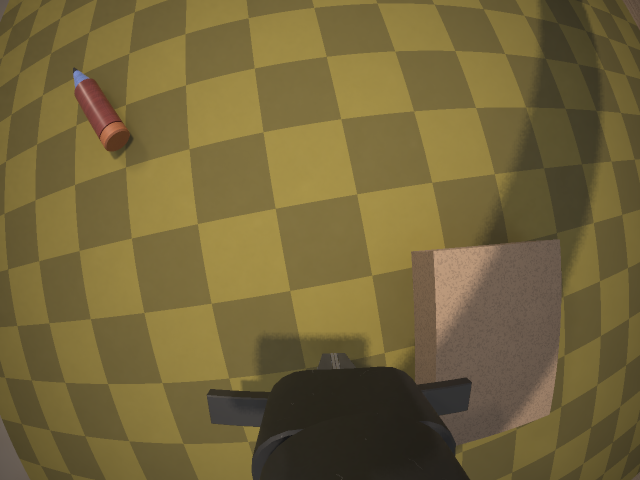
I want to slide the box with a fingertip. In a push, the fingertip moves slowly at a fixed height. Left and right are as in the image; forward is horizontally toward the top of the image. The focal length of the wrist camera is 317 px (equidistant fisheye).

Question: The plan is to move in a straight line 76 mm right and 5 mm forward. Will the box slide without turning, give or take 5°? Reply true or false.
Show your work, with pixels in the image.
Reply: The push goes from (333, 356) to (467, 339).
In the image, it goes mostly right.
The center of mass is at (489, 340). Projected to the push's height, it's at (479, 335).
The push's line passes through the center of mass.
Pushing right, through the center of mass, slides it with almost no turn.
Answer: true

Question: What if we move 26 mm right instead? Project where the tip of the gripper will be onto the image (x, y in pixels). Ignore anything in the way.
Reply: (383, 354)

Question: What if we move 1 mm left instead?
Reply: (331, 356)

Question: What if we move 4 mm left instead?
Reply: (325, 356)
